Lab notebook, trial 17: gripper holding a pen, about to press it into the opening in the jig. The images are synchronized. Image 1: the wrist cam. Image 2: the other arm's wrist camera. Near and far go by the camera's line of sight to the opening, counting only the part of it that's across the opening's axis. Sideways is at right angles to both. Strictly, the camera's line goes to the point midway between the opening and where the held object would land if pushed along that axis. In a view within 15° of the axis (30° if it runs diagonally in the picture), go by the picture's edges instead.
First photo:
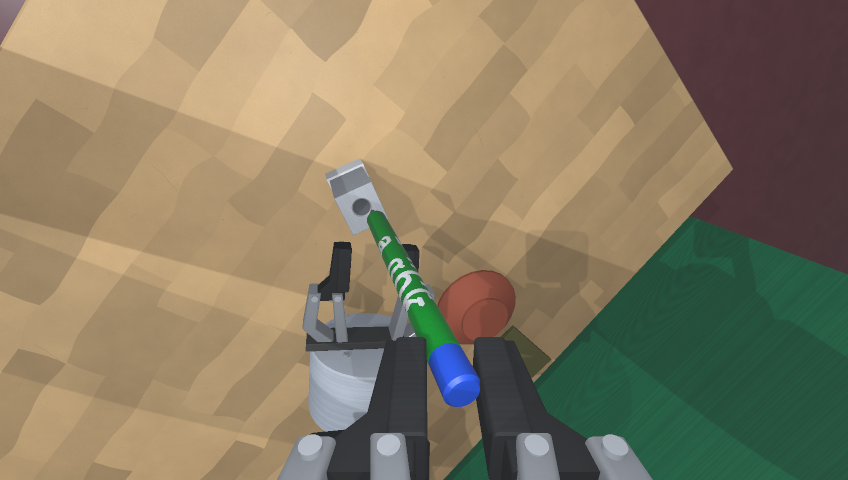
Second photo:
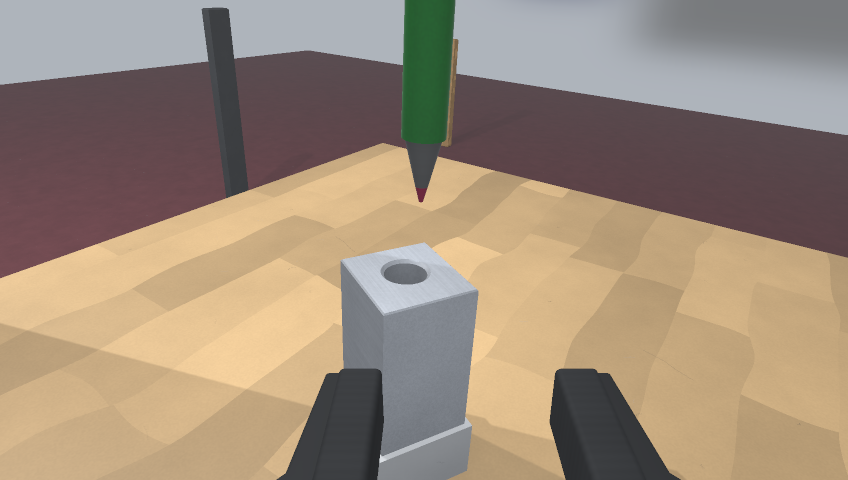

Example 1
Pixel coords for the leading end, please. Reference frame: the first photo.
(371, 210)
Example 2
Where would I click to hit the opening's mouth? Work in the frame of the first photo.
(361, 207)
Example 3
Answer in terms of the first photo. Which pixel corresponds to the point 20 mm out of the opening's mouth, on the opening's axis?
(366, 218)
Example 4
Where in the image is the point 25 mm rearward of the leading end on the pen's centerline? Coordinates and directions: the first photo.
(379, 225)
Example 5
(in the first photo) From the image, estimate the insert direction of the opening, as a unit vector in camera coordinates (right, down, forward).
[-0.28, -0.39, 0.88]
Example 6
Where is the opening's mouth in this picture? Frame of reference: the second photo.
(405, 271)
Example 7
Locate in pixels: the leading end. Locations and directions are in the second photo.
(420, 201)
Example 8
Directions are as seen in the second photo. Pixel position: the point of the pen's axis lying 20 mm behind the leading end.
(424, 119)
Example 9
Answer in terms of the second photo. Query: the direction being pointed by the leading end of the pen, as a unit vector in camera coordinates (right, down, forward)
[-0.05, 0.90, 0.44]
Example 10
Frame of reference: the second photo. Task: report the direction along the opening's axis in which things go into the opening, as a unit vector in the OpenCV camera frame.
[-0.05, 0.90, 0.44]
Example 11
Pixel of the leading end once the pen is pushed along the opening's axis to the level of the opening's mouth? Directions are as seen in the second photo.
(418, 263)
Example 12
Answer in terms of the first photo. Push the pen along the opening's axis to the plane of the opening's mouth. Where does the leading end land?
(367, 201)
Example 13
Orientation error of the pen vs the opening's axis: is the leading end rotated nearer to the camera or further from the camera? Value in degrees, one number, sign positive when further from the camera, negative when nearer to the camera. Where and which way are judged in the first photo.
0.0
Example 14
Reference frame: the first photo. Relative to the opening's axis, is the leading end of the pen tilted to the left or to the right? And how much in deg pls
0.0 deg
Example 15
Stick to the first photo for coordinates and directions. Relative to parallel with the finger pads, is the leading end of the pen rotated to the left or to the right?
Left
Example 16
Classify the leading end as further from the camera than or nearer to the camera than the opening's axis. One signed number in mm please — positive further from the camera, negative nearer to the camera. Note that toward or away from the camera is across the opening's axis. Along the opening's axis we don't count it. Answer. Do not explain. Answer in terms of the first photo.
-2.3
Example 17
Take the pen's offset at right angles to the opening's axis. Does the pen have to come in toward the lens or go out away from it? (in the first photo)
out
